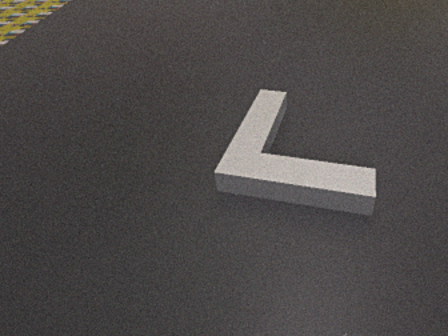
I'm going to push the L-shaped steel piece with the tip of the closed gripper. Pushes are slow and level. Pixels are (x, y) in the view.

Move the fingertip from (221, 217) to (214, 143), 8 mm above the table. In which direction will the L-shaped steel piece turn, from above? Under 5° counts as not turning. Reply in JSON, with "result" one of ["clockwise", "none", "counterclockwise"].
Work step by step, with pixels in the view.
In the view, it goes mostly up.
The center of mass is at (278, 152).
The push's line passes left of the center of mass.
Pushing up, left of the center of mass, turns it clockwise.
Answer: {"result": "clockwise"}
